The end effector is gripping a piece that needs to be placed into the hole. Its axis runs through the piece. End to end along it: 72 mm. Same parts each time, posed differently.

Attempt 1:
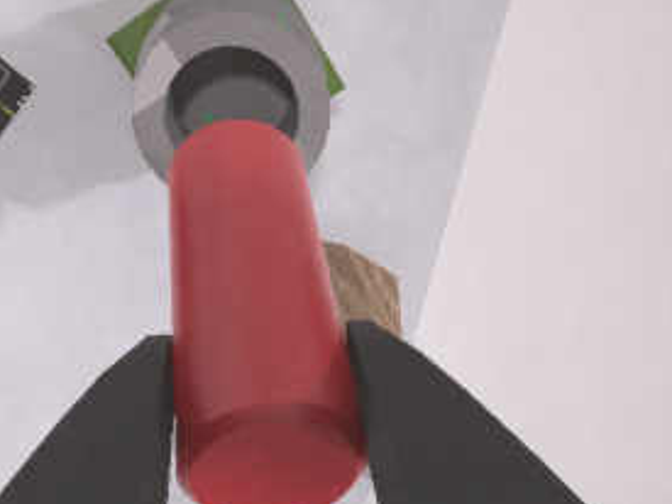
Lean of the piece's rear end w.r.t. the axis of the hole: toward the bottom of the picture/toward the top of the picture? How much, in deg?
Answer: Down, 18°
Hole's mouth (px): [231, 115]
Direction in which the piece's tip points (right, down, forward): [-0.12, -0.67, 0.73]

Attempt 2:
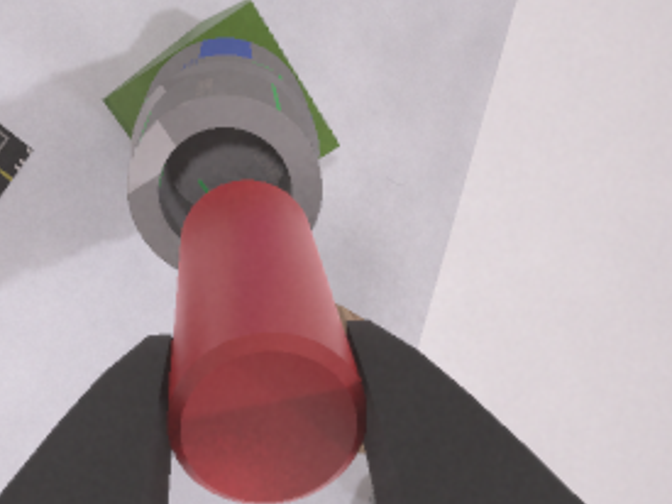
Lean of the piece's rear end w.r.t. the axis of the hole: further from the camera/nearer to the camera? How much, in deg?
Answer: Nearer, 1°
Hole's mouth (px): [225, 193]
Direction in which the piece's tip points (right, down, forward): [-0.09, -0.40, 0.91]

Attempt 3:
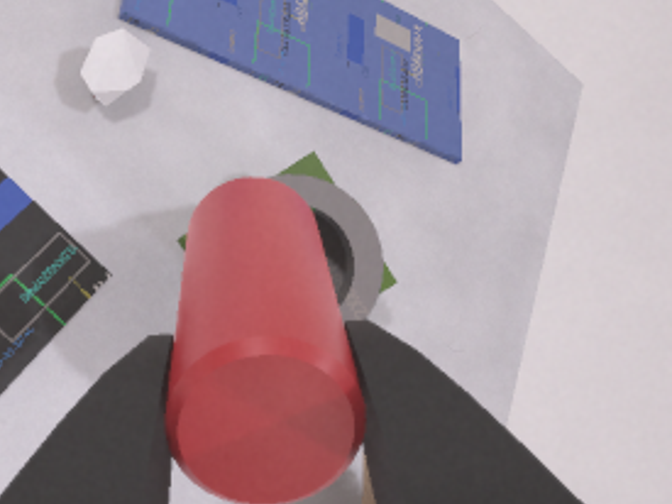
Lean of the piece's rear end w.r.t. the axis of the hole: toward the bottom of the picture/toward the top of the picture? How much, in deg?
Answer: Down, 21°
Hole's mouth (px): [291, 266]
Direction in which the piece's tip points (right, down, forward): [-0.06, -0.41, 0.91]
